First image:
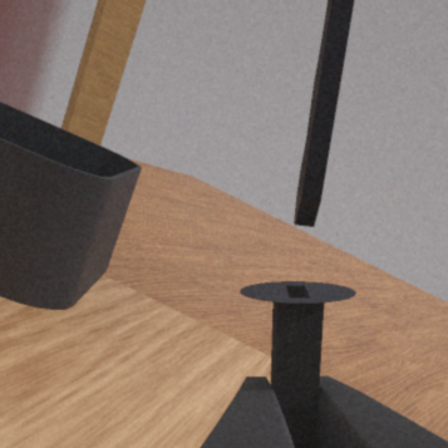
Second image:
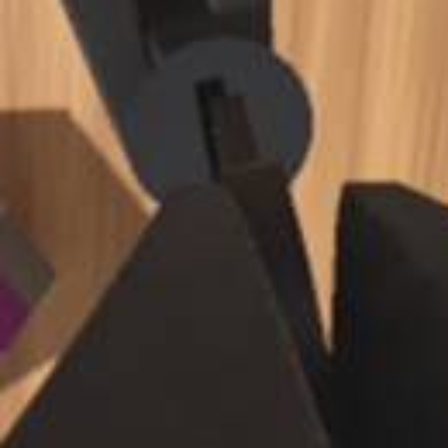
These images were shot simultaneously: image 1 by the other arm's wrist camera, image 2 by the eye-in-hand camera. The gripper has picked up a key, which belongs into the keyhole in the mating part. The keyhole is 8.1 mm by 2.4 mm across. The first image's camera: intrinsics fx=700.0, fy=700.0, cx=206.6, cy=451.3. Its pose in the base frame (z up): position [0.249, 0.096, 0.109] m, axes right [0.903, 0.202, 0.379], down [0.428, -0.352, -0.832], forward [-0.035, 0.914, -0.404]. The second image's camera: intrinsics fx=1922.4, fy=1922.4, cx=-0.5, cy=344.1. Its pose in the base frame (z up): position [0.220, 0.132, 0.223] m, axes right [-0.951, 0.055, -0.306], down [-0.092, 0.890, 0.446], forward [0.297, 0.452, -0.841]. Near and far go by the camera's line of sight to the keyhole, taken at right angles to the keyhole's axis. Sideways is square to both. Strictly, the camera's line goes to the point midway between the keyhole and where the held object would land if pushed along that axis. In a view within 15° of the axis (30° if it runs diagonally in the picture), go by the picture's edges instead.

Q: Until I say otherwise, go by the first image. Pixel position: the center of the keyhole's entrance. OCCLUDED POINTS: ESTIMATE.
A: (297, 291)

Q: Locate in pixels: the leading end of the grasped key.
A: (303, 225)

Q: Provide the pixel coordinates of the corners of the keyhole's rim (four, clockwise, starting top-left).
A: (285, 285), (304, 285), (310, 298), (289, 298)

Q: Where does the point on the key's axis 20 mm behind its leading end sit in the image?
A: (336, 18)

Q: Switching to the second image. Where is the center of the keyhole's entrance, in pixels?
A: (219, 131)

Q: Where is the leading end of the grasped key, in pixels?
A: (232, 135)

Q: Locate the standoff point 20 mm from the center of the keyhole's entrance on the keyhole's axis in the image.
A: (278, 229)

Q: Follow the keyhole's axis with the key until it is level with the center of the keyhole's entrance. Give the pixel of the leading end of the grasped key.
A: (211, 102)

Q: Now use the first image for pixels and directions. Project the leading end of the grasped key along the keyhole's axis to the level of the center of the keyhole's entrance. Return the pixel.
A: (300, 295)

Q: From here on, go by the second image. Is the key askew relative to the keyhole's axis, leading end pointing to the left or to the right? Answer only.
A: Right

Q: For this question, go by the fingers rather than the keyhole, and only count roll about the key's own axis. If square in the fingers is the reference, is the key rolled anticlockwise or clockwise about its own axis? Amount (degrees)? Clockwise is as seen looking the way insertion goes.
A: Anticlockwise, 11°

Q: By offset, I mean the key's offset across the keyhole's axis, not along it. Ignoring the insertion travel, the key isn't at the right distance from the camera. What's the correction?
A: Move it farther from the camera.

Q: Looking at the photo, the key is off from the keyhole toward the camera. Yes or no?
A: Yes

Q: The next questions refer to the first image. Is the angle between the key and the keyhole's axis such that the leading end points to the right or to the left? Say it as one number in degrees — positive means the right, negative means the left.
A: -7
